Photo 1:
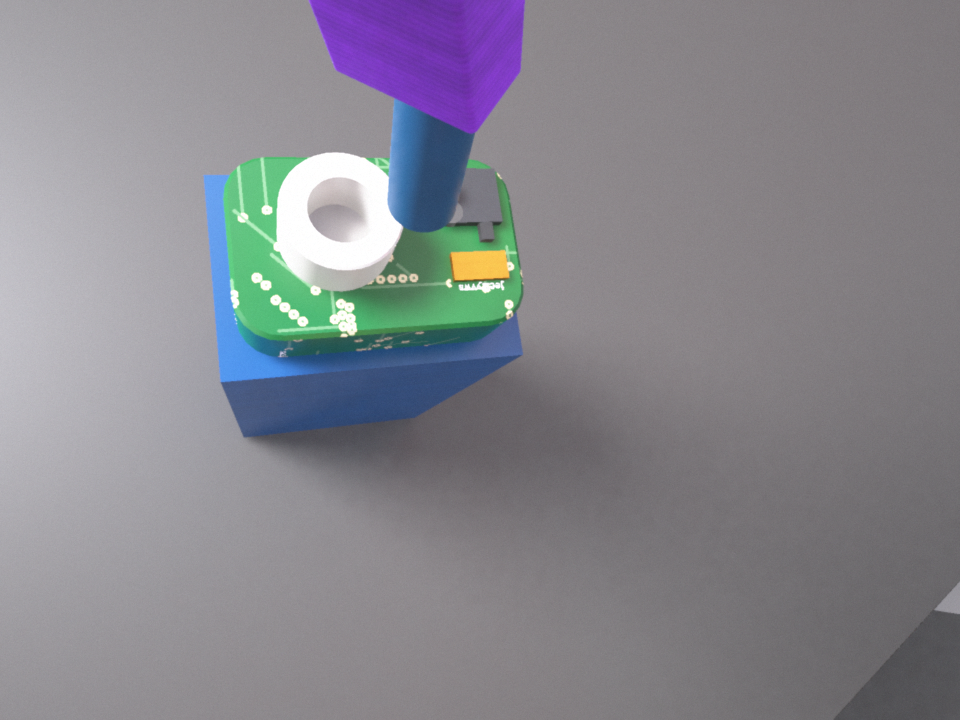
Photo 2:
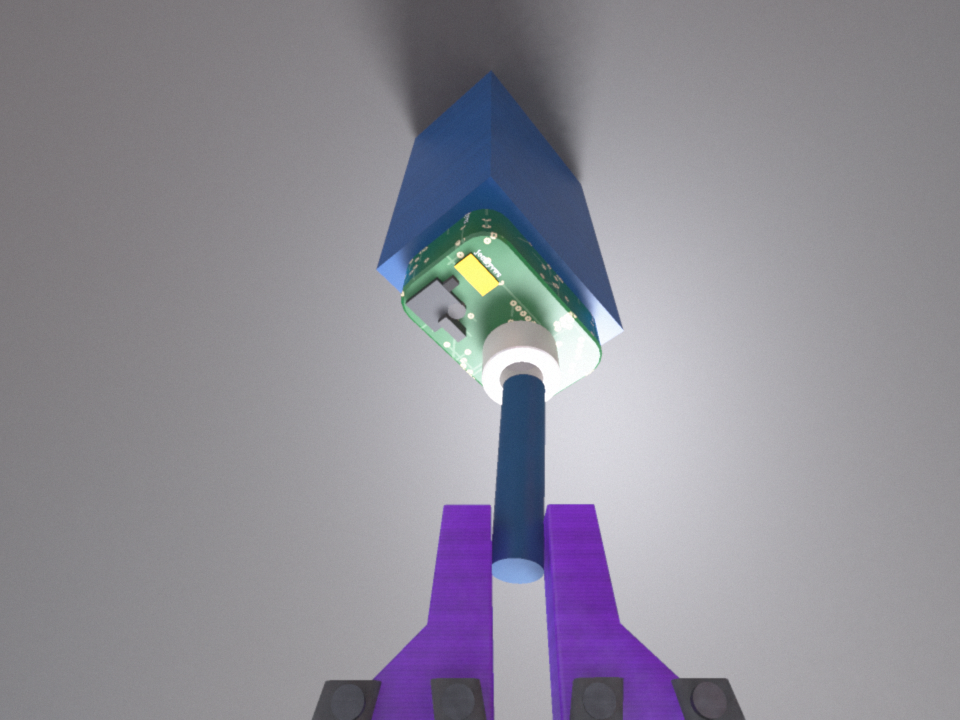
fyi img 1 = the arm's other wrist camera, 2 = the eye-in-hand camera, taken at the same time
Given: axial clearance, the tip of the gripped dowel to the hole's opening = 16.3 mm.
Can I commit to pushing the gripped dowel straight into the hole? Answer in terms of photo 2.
No. Swing the gripped dowel's back end 4 degrees right and 10 degrees towards the camera, pivoting on its tip. Shift the gripped dowel 0.0100 m away from the camera. Then slide it straight in.

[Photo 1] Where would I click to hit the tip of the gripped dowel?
(421, 202)

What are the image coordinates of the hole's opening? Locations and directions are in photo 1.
(342, 209)

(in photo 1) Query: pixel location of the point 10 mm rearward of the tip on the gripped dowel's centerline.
(429, 153)

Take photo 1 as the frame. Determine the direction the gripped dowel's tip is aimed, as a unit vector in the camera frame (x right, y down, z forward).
[-0.17, 0.34, 0.92]

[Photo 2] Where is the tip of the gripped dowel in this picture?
(524, 388)

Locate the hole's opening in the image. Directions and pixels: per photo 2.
(521, 379)

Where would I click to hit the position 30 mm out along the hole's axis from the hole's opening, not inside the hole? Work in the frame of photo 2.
(526, 469)

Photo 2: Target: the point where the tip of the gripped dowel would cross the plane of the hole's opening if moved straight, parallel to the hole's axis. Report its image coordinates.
(521, 344)

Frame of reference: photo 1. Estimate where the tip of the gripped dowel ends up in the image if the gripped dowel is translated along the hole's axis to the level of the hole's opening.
(399, 246)
